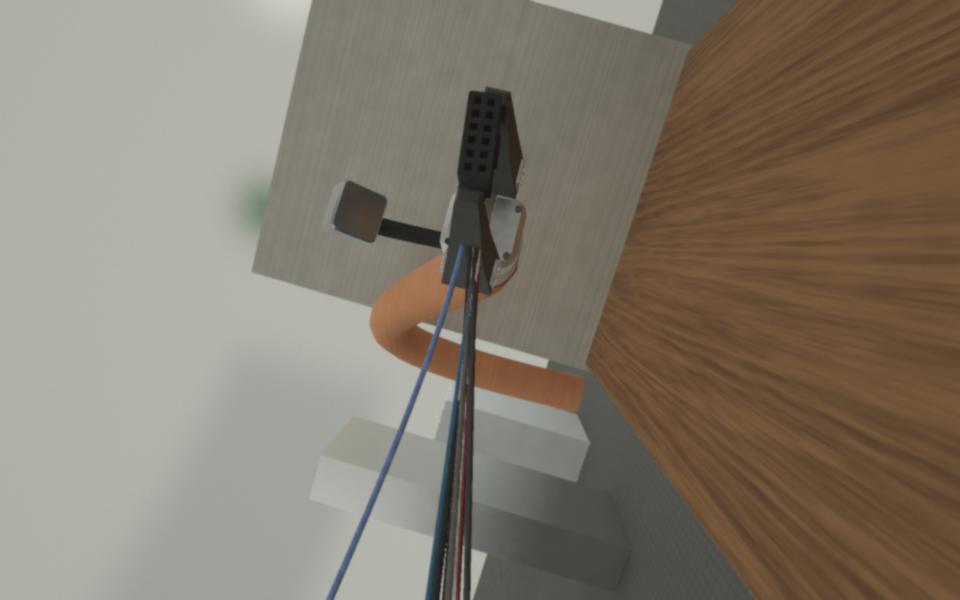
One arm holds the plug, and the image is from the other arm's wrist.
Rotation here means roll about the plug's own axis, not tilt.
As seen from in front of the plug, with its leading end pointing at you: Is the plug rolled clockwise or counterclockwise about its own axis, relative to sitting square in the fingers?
counterclockwise
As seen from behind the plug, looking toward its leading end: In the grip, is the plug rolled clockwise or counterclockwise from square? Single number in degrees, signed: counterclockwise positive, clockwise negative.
-7
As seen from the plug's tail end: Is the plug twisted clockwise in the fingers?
yes
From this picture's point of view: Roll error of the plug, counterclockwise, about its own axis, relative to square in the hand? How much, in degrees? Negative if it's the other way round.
+7
